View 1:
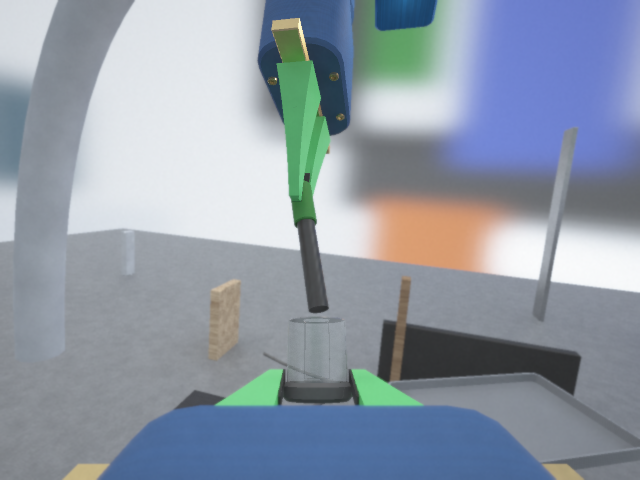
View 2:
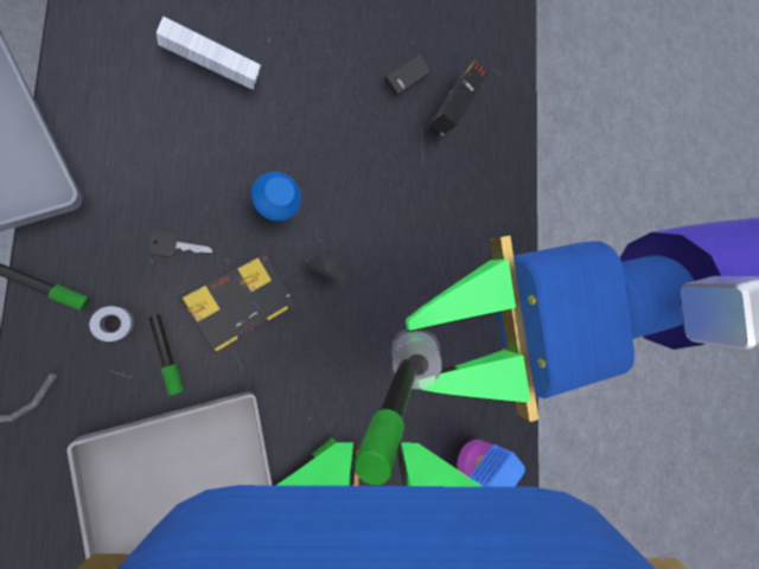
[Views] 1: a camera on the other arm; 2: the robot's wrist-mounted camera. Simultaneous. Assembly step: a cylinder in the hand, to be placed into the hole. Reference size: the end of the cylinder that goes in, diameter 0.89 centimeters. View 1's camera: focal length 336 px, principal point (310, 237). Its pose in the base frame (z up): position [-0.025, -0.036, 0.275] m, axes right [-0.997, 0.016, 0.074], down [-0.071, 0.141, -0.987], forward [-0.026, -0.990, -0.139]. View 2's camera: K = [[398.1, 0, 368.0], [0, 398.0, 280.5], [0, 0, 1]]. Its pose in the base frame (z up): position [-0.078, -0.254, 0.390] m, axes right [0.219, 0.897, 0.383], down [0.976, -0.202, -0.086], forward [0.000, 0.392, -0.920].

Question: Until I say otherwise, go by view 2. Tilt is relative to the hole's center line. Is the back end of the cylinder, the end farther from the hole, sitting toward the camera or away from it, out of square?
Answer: Away from it
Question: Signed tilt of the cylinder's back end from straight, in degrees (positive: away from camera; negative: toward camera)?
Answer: +9°
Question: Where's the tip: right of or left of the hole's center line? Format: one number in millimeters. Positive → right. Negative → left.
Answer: -4.3
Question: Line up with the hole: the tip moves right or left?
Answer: Right
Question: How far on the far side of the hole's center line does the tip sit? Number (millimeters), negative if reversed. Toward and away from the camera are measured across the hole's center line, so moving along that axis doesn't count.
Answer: -0.4
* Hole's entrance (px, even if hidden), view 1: (316, 320)
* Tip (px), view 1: (318, 309)
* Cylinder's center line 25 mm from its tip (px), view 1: (311, 258)
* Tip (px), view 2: (407, 367)
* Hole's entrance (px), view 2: (417, 365)
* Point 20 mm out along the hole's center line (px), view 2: (418, 379)
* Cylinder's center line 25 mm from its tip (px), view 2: (398, 395)
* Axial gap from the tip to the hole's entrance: 5.0 mm
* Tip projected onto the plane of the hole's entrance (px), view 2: (407, 364)
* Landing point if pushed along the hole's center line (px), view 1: (318, 321)
